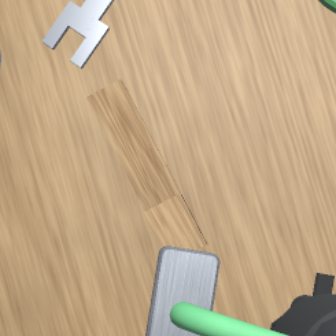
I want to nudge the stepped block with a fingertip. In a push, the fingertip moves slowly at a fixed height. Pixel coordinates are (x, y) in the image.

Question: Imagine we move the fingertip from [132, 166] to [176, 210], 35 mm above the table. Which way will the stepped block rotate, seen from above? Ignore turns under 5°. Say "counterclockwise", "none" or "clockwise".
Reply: none
